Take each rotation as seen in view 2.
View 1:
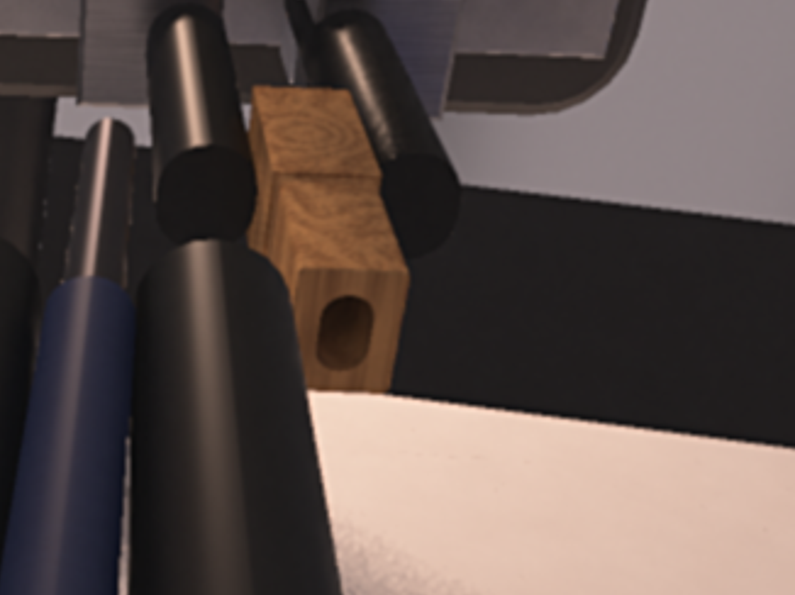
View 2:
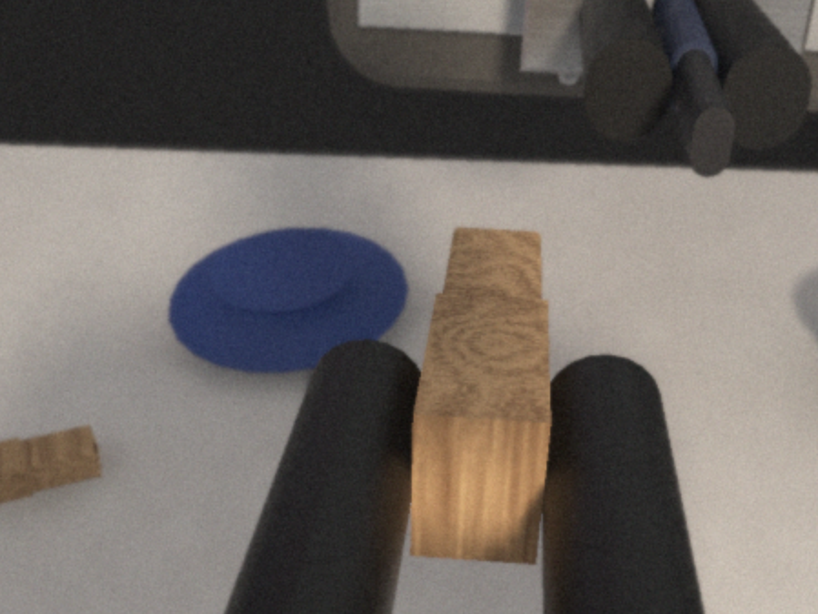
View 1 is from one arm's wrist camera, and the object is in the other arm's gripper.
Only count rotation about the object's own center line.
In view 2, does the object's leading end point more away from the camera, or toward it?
Away
